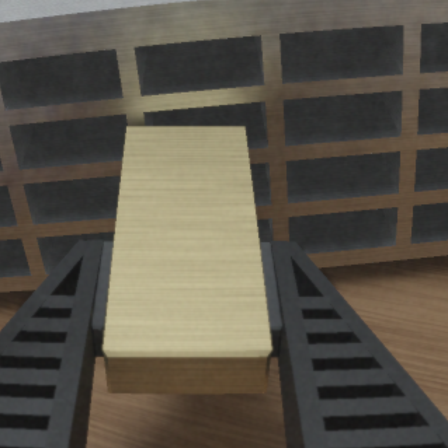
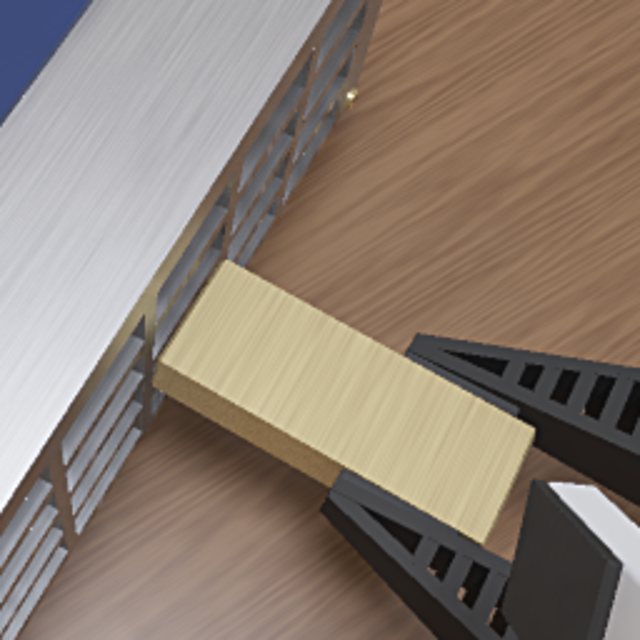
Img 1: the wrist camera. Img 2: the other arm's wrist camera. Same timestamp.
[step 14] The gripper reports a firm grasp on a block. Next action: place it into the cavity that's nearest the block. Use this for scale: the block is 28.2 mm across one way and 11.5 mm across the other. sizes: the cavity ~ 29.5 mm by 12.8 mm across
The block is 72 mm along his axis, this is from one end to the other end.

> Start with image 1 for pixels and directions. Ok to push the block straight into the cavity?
Not yet. Tilt the block's rear end 4 degrees closer to the camera, pivoting on its leading end. Turn it 6 degrees counterclockwise, as seen from its rear end. Shift the block 5 mm right and 3 mm closer to the camera. Then push it straight in.
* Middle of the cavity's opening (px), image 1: (206, 130)
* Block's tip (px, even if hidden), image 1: (185, 144)
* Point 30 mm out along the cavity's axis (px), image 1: (209, 195)
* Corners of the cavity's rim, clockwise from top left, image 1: (143, 112), (265, 101), (268, 147), (150, 158)
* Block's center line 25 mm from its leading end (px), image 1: (186, 207)
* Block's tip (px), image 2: (186, 320)
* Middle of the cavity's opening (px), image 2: (189, 290)
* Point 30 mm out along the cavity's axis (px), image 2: (319, 357)
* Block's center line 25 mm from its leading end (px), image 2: (291, 380)
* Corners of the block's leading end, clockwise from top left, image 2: (220, 262), (211, 286), (151, 379), (158, 357)
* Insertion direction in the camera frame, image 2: [-0.86, -0.47, 0.20]
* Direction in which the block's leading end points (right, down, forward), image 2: [-0.86, -0.50, 0.12]
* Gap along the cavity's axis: 2 mm
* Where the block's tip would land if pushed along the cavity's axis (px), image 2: (176, 315)
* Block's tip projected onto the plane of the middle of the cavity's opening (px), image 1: (185, 140)
